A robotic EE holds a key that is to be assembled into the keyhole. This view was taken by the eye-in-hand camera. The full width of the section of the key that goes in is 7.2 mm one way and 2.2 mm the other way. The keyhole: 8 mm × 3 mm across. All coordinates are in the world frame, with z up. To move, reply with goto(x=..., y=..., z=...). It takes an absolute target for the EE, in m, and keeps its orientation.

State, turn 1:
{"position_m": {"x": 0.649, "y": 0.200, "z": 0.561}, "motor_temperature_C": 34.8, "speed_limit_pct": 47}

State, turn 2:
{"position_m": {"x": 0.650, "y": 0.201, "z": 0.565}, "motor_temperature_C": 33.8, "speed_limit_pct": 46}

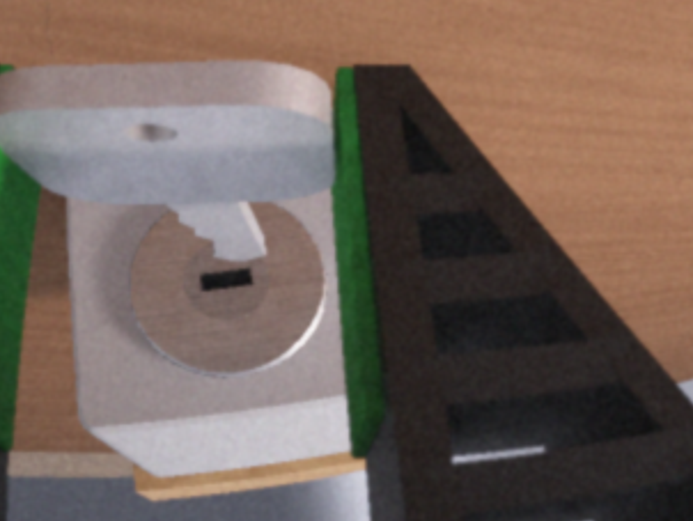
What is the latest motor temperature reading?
33.8 C

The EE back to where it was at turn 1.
goto(x=0.649, y=0.200, z=0.561)

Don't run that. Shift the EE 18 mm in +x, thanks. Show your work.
Now at {"x": 0.650, "y": 0.201, "z": 0.565}
Move by {"x": 0.018, "y": 0.000, "z": 0.000}
x: 0.650 + 0.018 = 0.668
y: 0.201 + 0.000 = 0.201
z: 0.565 + 0.000 = 0.565
=> goto(x=0.668, y=0.201, z=0.565)
